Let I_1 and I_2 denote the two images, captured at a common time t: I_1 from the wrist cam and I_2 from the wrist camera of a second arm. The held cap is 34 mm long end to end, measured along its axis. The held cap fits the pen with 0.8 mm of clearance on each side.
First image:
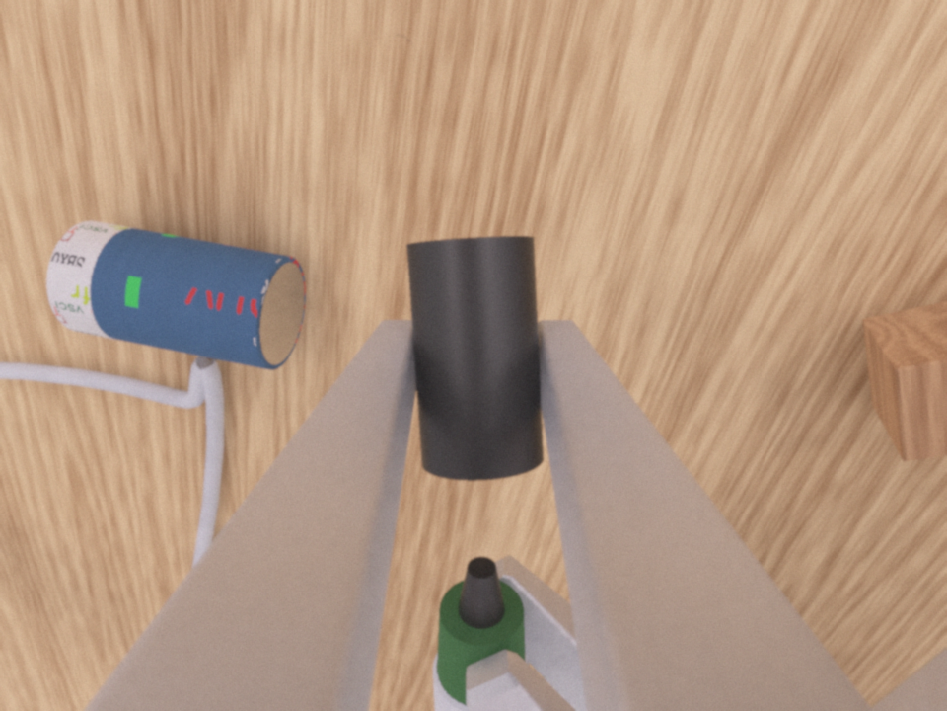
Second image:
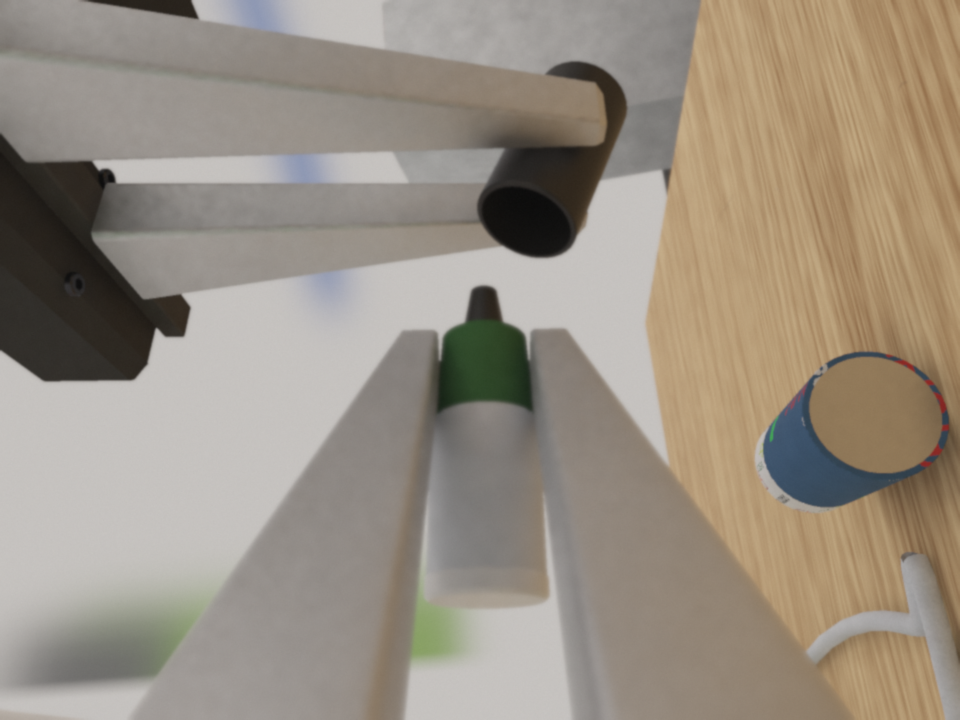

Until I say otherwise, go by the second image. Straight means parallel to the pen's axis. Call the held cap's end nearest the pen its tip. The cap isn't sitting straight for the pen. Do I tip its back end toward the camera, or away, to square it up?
Toward
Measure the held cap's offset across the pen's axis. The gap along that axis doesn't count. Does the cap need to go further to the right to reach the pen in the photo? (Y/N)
N
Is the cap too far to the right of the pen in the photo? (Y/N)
Y
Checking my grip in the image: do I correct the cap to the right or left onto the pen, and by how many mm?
Left, 8 mm
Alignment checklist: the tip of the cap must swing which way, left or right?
right
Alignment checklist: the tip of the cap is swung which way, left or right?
left
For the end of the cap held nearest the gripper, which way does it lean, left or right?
right
